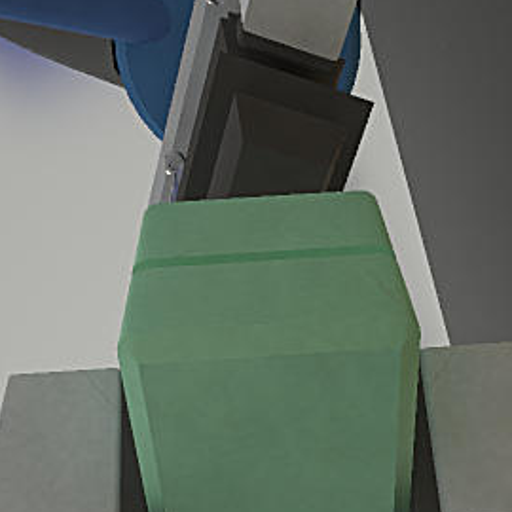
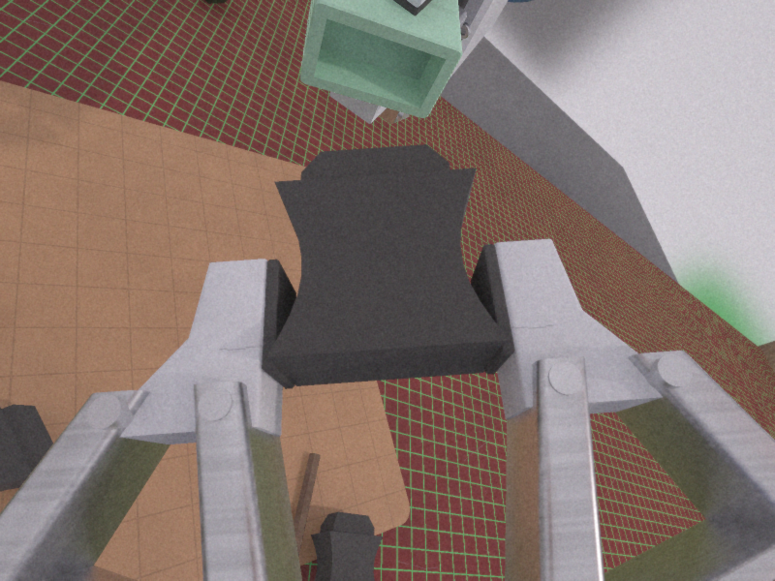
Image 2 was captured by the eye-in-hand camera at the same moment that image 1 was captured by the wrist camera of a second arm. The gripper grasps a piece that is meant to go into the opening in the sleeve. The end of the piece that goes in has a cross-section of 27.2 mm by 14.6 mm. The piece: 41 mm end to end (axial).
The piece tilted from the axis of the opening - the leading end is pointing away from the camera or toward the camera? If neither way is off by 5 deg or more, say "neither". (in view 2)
neither
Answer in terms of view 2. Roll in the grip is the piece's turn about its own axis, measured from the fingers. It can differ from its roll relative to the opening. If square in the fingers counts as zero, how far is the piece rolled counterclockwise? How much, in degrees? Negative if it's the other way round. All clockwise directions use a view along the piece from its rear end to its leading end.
0
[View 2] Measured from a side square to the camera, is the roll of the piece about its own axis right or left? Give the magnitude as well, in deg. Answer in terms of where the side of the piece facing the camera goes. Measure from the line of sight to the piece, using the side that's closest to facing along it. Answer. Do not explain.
0 deg
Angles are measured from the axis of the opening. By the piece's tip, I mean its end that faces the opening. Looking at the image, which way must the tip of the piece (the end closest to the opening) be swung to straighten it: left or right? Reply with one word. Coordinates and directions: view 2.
right
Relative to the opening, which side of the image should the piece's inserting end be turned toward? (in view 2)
Right
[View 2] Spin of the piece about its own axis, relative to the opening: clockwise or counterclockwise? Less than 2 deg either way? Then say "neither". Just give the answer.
counterclockwise
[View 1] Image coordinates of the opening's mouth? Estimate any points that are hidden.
[270, 356]
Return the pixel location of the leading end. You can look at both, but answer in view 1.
[262, 234]
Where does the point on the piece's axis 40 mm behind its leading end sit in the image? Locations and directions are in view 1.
[253, 150]
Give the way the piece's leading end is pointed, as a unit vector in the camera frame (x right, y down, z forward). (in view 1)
[0.06, 0.56, -0.82]
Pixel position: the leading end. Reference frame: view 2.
[375, 166]
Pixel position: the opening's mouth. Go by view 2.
[378, 68]
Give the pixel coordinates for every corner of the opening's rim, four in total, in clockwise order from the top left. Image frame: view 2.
[326, 18], [446, 59], [420, 108], [313, 76]
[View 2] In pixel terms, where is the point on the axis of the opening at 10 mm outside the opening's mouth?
[377, 99]
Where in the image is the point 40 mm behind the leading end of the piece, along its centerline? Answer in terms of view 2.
[388, 357]
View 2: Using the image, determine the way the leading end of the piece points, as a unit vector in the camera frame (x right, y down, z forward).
[-0.07, -0.91, 0.40]
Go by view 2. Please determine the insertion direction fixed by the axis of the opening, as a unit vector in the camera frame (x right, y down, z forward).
[0.01, -0.91, 0.42]
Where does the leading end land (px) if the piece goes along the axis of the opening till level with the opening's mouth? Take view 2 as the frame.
[378, 68]
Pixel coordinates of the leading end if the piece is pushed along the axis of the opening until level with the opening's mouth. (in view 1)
[270, 356]
